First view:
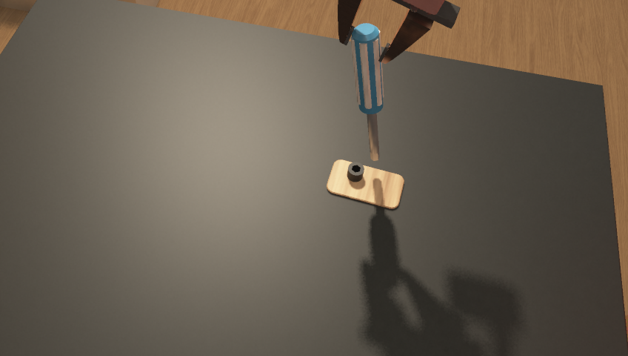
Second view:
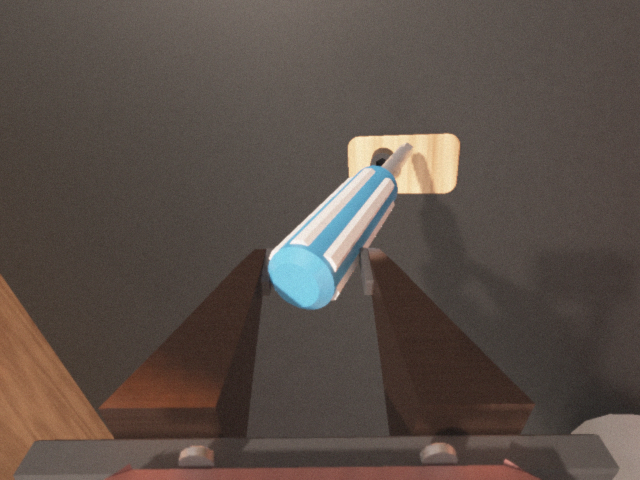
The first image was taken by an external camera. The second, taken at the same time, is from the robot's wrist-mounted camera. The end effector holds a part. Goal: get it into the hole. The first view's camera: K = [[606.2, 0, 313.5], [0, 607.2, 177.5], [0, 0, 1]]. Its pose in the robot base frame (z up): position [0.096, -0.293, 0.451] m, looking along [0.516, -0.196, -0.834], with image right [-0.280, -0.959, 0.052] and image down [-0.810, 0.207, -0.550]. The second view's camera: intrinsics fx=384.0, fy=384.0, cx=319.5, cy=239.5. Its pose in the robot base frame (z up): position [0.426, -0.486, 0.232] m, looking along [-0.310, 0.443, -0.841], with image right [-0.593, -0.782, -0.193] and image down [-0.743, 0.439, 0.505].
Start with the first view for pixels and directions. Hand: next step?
Swing the part's tail end 11° right and 4° closer to the camera, pivoting on its tip. Roll it 5° counterclockwise, as seen from its tail end. Shift the part 14.3 mm left and 10.3 mm closer to the camera. Then slide it straight in.
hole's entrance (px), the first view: (356, 168)
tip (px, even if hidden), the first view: (375, 158)
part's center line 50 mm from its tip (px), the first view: (371, 117)
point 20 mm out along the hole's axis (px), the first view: (358, 155)
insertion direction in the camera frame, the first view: [-0.05, 0.55, 0.83]
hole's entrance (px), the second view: (382, 164)
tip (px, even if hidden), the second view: (406, 149)
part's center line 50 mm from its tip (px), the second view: (383, 178)
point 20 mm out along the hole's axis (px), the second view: (380, 177)
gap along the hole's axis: 7.1 mm
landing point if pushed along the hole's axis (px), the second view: (406, 145)
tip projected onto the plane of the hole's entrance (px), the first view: (374, 162)
